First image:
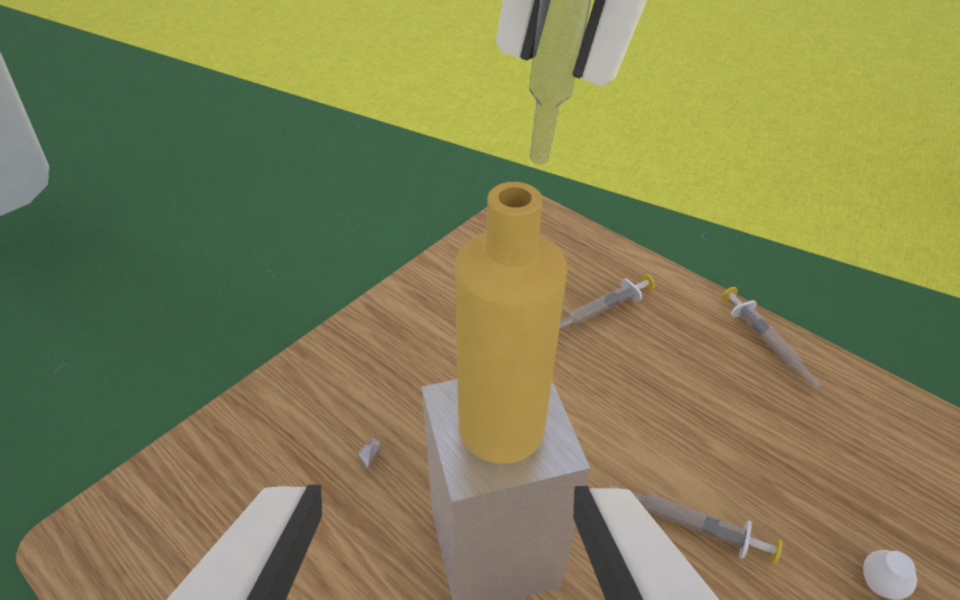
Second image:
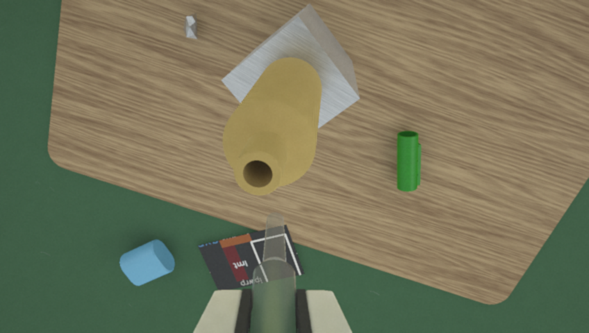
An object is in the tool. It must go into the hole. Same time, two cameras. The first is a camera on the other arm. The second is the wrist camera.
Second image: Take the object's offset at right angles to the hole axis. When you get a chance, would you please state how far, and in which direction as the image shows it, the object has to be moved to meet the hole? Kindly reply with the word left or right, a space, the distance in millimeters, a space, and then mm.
left 8 mm
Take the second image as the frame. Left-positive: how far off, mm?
-8 mm
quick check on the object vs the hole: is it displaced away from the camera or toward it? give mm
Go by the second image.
away from the camera, 3 mm
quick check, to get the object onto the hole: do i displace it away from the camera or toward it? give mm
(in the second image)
toward the camera, 3 mm
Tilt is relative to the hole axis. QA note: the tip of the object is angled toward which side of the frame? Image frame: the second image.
Left
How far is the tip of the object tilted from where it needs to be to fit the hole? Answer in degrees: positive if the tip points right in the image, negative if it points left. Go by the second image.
-8°
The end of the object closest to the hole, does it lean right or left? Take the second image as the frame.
It leans left.
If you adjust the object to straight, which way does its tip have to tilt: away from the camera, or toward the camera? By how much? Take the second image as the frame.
Away from the camera, 6 degrees
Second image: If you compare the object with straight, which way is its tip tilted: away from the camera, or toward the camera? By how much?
Toward the camera, 6 degrees
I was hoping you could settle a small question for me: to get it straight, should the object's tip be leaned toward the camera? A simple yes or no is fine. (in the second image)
No
